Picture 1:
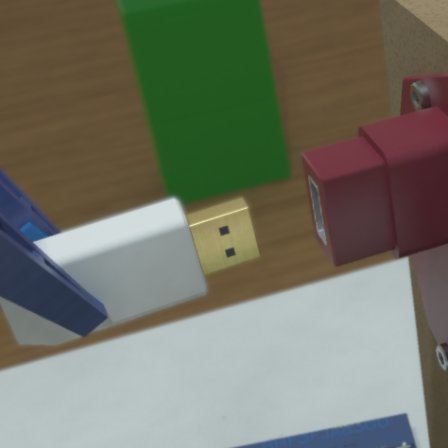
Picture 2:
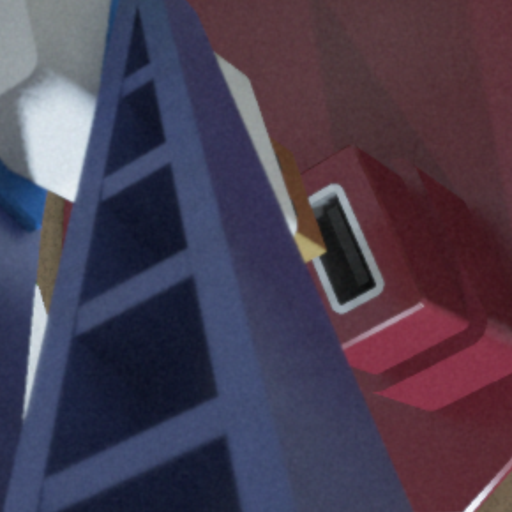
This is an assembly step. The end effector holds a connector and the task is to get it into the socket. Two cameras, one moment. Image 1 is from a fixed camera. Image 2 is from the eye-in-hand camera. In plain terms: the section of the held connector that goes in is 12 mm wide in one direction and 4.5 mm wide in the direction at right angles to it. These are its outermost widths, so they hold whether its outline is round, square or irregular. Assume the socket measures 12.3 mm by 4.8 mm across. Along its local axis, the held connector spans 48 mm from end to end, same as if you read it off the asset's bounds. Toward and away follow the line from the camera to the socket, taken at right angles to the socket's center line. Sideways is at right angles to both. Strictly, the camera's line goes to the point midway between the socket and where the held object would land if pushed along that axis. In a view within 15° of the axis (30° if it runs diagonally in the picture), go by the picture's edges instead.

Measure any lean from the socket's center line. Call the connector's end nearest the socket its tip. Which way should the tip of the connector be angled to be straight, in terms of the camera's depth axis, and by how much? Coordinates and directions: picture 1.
Away from the camera, 2°
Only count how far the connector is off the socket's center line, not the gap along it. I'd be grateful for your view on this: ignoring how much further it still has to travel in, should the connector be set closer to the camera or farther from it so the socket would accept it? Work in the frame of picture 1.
closer
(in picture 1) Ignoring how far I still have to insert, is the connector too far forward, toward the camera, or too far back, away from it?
It's too far back.
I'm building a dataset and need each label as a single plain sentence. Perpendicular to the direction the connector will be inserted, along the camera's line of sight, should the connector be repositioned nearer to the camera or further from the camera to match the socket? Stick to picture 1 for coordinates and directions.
It should be repositioned nearer to the camera.
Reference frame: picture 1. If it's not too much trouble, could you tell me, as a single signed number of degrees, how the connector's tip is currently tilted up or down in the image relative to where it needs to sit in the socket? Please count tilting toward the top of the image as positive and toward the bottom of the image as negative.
+2°
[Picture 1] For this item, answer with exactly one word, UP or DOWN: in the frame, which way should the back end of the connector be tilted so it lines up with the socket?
UP
